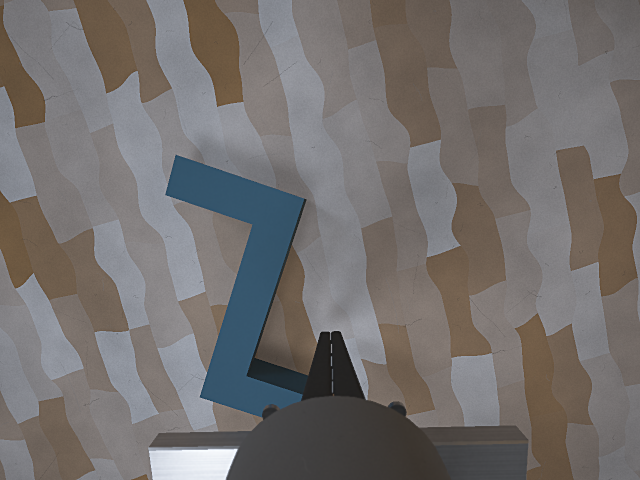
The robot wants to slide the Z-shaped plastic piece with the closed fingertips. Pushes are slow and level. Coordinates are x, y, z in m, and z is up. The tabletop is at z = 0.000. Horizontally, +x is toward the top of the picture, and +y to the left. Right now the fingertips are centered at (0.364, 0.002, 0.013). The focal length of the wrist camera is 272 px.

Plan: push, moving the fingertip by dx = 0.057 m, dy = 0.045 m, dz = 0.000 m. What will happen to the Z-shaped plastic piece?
It slides, and turns counterclockwise by about 15° (seen from above).

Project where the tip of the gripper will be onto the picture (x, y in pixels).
(250, 240)
